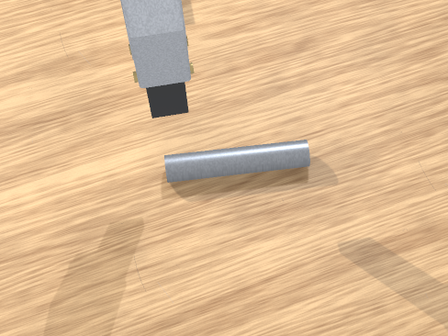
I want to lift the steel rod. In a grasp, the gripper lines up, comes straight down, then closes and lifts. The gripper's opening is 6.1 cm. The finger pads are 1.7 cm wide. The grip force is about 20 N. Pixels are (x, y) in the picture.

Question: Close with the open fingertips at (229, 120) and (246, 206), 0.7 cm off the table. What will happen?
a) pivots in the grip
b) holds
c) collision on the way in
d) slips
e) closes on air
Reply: b
